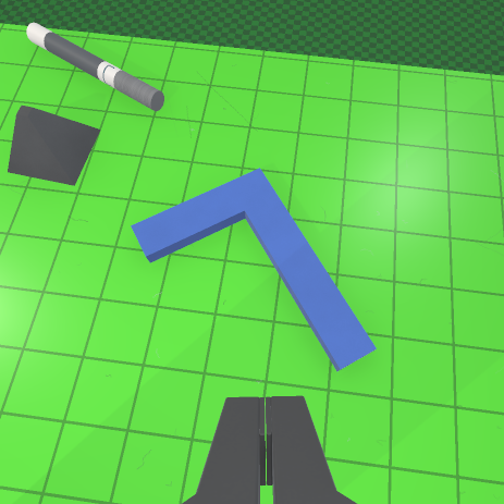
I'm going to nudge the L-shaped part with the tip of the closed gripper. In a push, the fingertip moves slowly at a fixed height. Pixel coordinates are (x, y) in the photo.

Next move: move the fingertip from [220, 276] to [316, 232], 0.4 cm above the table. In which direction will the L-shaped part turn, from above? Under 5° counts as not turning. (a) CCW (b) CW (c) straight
a
